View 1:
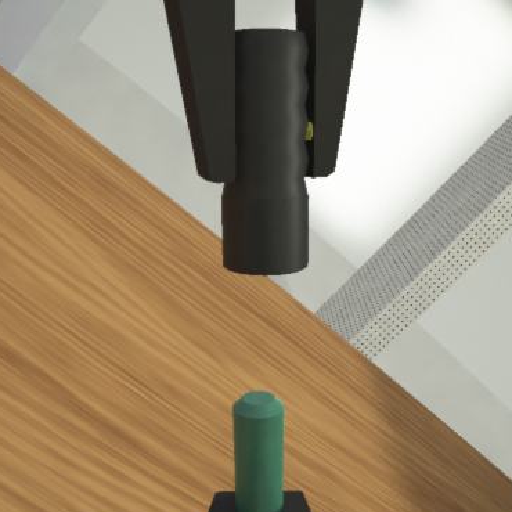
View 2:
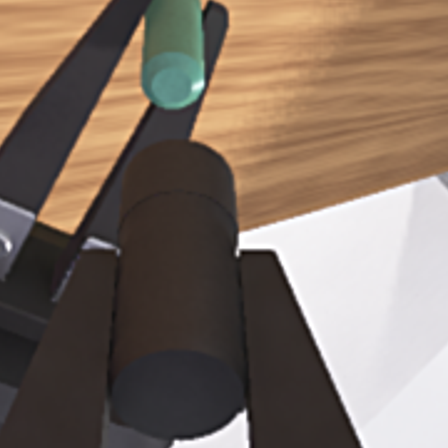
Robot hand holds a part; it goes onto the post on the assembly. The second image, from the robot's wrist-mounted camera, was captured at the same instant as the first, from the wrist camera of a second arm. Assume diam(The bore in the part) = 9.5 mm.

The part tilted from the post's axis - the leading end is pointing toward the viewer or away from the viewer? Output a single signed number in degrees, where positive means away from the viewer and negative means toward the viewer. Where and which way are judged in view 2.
0.0
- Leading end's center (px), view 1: [265, 265]
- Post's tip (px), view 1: [258, 397]
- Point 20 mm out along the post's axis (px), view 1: [257, 285]
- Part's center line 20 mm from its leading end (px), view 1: [264, 138]
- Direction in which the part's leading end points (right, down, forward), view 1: [0.01, 0.94, 0.33]
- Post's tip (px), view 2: [172, 86]
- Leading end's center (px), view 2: [178, 185]
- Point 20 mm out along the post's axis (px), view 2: [170, 162]
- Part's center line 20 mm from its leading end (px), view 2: [178, 289]
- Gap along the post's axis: 23 mm
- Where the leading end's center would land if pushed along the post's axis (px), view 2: [178, 92]
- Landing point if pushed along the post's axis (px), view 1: [266, 399]

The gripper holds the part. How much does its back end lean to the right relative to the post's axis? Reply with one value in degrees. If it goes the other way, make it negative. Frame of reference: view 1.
0.0

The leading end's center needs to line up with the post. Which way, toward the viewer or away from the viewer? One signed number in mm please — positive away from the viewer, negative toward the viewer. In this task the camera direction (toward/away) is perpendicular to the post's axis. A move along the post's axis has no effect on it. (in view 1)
+1
